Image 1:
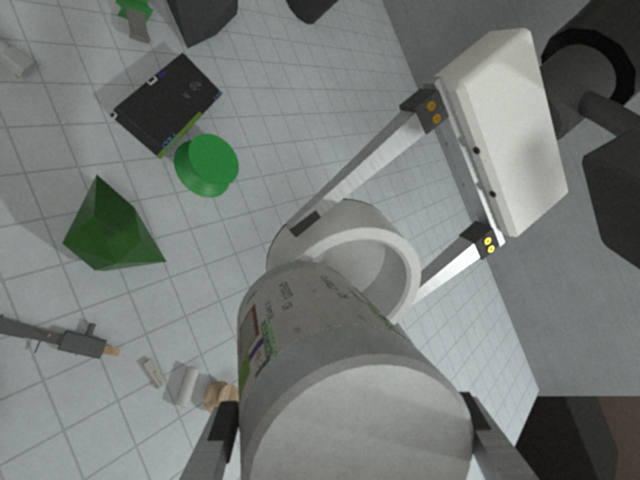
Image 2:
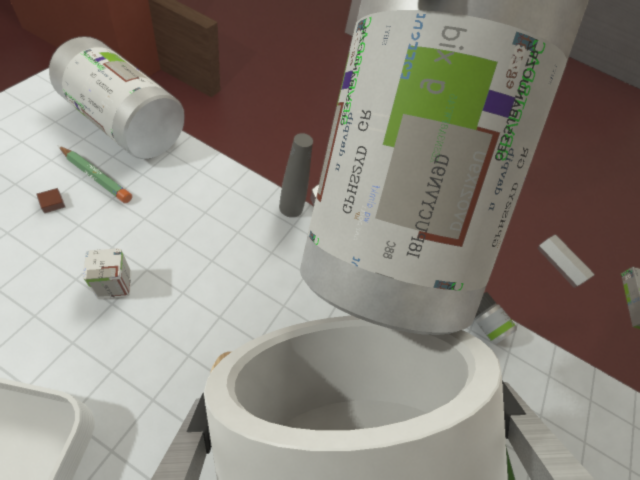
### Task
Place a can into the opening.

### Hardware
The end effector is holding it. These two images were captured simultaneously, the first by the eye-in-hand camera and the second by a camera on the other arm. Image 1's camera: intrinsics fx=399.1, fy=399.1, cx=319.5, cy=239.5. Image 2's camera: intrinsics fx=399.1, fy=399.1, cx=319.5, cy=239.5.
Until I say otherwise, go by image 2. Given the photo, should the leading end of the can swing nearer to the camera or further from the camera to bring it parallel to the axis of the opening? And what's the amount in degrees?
Nearer, 7 degrees
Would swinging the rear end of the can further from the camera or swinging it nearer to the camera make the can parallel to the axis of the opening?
Further
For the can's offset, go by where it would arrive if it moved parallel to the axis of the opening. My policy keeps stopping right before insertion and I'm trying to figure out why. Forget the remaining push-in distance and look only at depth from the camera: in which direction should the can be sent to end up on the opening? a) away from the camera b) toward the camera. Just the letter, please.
b
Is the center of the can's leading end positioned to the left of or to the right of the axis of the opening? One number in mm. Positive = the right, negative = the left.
14.2
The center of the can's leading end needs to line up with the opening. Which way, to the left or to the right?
Left
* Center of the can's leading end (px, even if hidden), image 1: (300, 320)
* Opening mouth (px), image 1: (352, 294)
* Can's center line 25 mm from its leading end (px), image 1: (309, 340)
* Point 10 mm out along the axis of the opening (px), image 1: (358, 305)
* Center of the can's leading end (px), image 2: (383, 291)
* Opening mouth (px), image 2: (348, 359)
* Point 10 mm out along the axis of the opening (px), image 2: (344, 328)
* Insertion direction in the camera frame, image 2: [0.11, 0.99, 0.12]
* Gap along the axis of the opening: 12.4 mm
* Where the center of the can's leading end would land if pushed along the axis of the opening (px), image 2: (386, 323)
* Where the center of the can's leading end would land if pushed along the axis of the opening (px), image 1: (295, 305)
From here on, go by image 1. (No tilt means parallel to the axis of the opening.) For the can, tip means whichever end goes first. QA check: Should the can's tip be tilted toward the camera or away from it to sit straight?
The tip should be tilted 20° toward the camera.
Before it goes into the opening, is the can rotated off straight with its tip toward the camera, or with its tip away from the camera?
It's rotated with its tip away from the camera.
